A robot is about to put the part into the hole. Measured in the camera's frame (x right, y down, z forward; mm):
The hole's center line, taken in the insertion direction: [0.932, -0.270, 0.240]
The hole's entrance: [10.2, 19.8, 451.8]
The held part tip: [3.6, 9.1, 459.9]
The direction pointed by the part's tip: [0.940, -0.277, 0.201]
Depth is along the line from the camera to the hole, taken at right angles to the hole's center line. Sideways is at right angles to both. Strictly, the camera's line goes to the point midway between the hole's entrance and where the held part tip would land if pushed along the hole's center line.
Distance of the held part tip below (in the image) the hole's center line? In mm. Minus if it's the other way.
-12
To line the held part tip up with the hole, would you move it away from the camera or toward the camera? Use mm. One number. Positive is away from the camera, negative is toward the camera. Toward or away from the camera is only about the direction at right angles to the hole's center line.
-8
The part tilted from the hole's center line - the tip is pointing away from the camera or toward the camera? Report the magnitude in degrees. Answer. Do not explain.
toward, 2.3°
